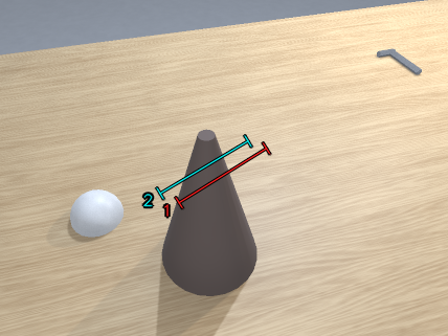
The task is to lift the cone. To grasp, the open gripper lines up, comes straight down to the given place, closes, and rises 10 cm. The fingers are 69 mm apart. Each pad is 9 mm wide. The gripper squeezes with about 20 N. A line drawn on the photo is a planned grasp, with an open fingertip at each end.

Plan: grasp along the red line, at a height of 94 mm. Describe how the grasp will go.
A finger catches its edge, and pushes it aside.
